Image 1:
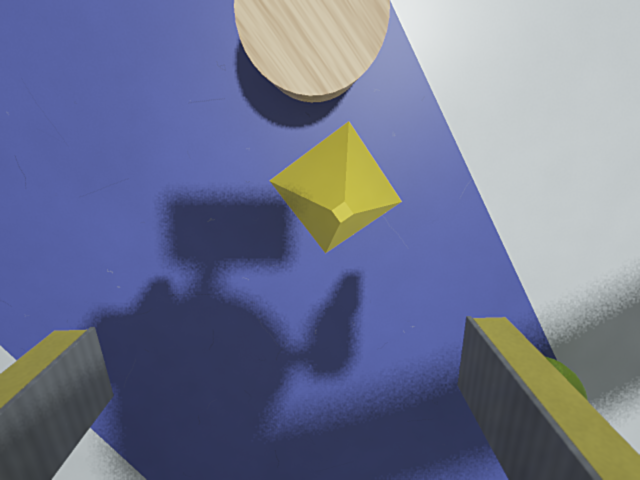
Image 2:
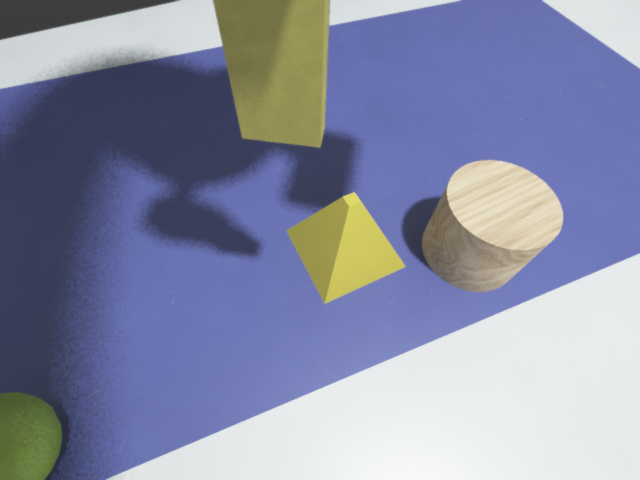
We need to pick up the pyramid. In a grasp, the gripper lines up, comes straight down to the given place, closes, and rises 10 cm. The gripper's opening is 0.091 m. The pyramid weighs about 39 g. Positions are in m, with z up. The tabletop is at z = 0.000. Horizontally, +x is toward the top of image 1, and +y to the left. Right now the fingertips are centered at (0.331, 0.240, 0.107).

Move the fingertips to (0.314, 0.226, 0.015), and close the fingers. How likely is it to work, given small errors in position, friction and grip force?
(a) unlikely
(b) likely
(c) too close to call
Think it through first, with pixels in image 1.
Open fingertips: (240, 273) and (414, 267)
Their height above the table: 0.015 m
Way in: clear.
Between the pads: nothing. They close 0.004 m to the side of it.
Answer: a

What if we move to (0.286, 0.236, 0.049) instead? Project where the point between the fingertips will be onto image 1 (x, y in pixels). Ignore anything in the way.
(307, 359)

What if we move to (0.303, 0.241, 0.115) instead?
(282, 466)

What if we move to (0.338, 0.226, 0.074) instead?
(334, 276)

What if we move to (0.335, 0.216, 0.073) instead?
(361, 284)
